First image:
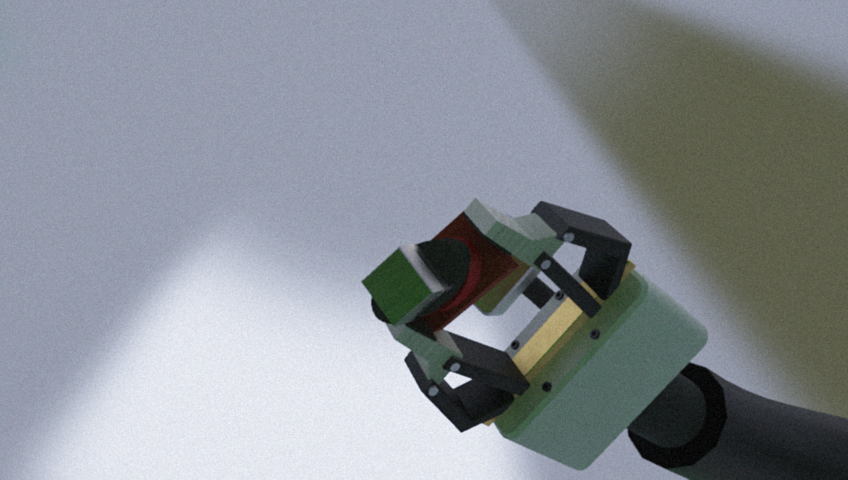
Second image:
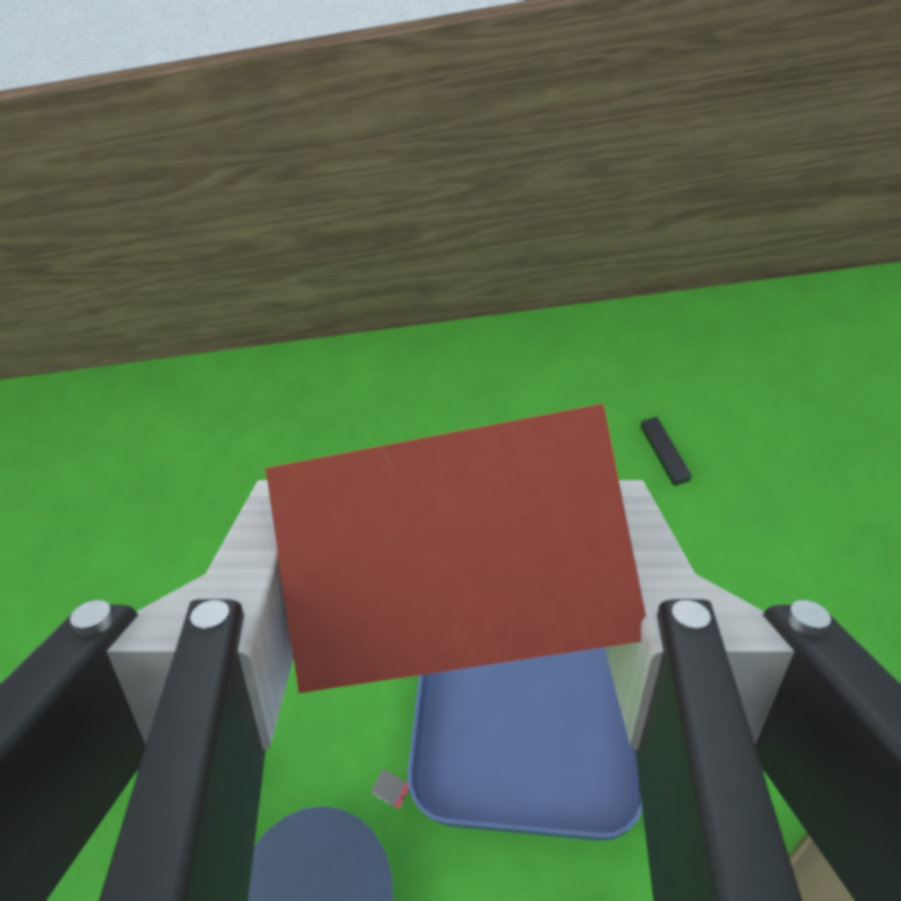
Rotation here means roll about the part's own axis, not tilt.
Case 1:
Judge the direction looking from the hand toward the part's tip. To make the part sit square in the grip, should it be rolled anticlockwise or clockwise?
clockwise
